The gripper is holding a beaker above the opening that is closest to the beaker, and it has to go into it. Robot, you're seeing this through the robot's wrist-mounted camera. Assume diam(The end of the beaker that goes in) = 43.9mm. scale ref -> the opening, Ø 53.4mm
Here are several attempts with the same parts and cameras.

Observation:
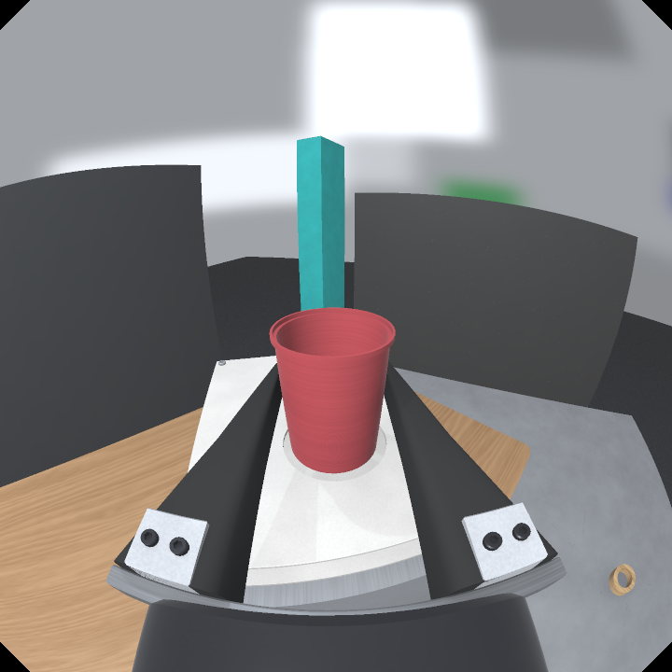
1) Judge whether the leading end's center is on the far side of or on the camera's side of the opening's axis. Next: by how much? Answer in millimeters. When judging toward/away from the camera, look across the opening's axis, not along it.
0.4 mm to the camera's side

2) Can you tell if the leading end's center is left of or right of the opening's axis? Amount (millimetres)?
0.5 mm left
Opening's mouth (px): (334, 440)
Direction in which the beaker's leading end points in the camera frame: [0.00, 0.91, 0.41]

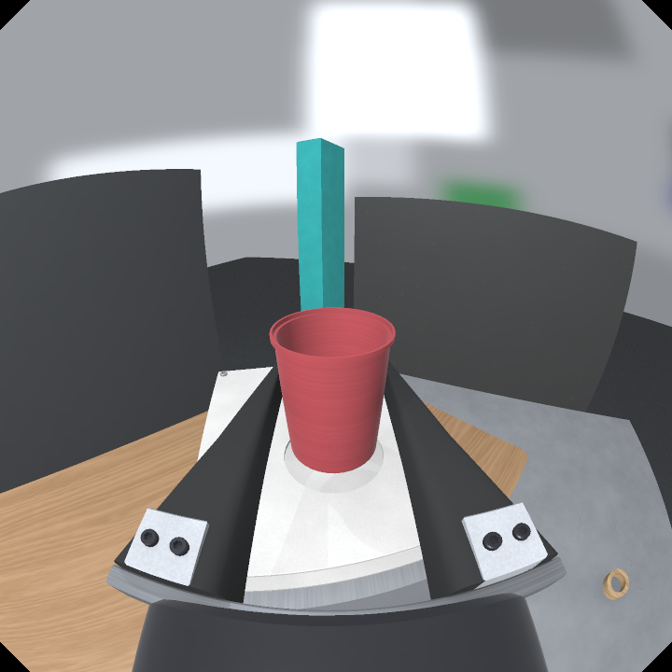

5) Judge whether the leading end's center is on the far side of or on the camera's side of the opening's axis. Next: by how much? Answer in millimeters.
0.0 mm

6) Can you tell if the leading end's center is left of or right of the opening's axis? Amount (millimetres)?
0.0 mm
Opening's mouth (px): (333, 452)
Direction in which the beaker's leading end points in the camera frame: [0.00, 0.91, 0.42]
